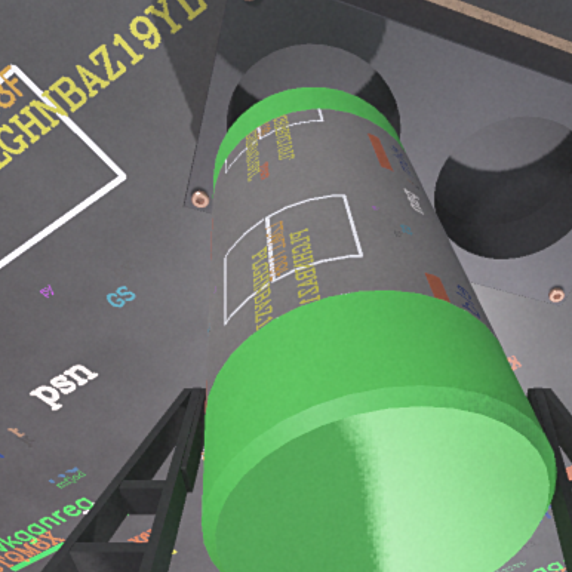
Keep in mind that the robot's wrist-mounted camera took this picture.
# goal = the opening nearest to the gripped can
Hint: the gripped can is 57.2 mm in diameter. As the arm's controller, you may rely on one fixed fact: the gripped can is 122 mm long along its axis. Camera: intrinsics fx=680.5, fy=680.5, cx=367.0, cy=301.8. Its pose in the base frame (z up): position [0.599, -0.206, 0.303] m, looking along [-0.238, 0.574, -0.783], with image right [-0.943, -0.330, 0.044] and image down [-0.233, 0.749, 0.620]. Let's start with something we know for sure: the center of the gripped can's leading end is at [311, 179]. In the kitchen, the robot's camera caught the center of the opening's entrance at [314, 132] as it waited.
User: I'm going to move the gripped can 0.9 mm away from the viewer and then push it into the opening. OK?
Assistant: Not yet. Swing the gripped can's back end 7 deg to the left, pivoting on its leading end. Then make that move, and slide it straight in.

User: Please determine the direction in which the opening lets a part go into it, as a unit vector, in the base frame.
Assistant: [0.00, 0.00, -1.00]

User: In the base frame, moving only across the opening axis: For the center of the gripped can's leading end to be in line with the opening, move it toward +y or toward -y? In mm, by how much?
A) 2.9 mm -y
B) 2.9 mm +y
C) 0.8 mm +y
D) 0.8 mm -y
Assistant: C

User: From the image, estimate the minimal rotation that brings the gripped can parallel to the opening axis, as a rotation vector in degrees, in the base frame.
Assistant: [-4, 6, 0]

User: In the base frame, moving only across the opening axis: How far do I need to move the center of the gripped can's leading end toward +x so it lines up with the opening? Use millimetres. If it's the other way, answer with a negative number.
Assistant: -0.5

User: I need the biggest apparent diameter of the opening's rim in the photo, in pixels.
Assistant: 174

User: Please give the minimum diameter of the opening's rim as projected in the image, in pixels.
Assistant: 162

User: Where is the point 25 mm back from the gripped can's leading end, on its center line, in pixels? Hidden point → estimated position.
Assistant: [320, 220]

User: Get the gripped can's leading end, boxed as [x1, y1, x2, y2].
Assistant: [221, 92, 398, 253]

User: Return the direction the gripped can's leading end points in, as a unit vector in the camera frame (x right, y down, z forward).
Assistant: [-0.16, -0.59, 0.79]

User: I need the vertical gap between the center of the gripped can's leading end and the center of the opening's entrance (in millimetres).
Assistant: 35.1

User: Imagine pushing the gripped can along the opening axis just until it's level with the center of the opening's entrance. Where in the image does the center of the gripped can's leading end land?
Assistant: [313, 129]
